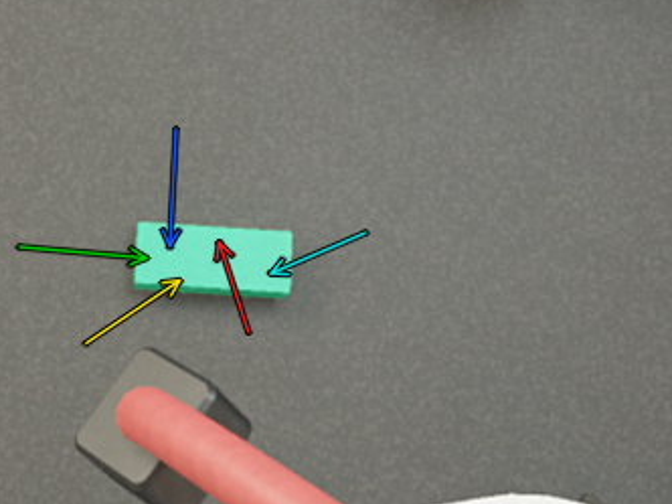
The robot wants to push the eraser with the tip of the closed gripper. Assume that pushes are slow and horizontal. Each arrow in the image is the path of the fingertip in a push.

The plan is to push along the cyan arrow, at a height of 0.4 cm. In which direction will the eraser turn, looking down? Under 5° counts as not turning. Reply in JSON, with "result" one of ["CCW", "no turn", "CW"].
{"result": "CW"}
